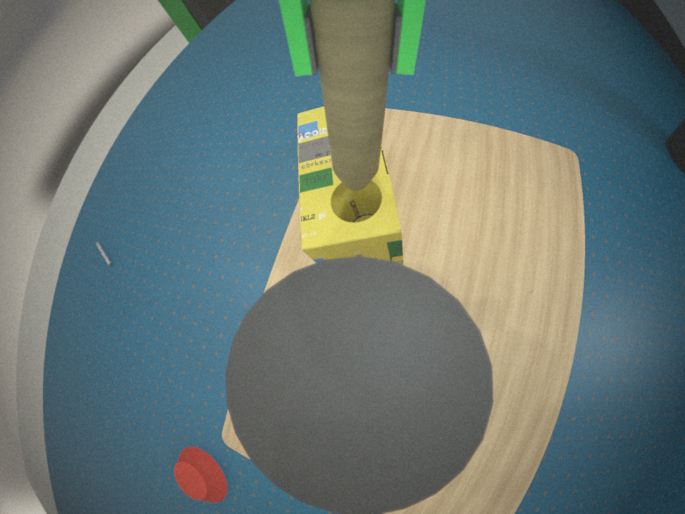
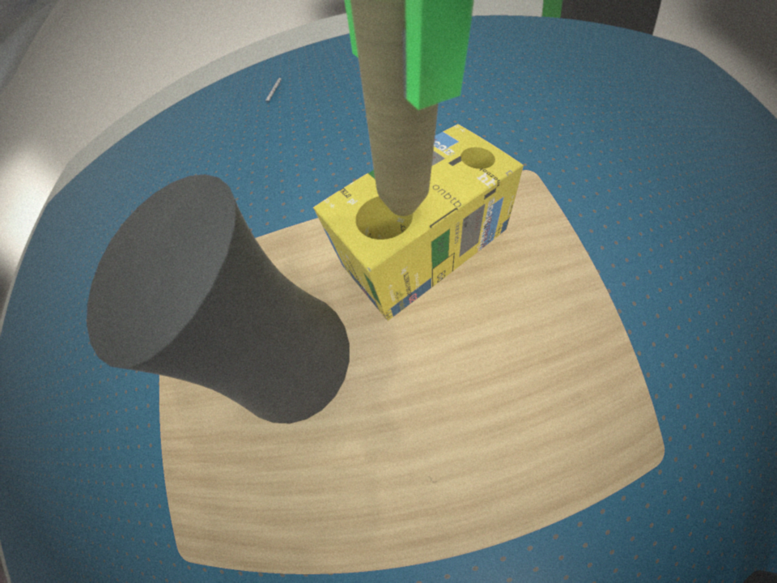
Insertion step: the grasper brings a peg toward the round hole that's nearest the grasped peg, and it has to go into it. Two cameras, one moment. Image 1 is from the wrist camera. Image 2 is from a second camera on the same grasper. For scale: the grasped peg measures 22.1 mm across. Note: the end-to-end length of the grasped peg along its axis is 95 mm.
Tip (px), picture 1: (355, 179)
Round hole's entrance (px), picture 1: (355, 198)
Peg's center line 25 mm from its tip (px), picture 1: (355, 148)
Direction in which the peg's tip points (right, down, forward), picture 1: [0.04, 0.30, 0.95]
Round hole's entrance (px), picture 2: (384, 216)
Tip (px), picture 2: (403, 203)
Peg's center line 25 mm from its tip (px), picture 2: (402, 168)
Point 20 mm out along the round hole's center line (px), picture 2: (376, 184)
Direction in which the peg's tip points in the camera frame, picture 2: [0.04, 0.30, 0.95]
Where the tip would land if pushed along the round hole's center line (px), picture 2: (403, 206)
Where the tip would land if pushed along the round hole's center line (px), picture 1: (356, 182)

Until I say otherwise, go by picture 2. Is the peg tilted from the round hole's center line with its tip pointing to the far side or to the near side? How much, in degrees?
Far side, 10°

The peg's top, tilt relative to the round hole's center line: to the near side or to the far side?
Near side

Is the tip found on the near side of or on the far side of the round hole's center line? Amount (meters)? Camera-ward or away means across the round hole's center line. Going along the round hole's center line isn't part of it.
Far side, 0.0035 m

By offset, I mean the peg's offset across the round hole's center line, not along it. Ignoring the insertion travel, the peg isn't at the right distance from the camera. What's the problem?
It's too far from the camera.

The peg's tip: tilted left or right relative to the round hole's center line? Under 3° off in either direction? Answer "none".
Left

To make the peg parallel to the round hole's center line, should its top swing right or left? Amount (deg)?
Left, 4°
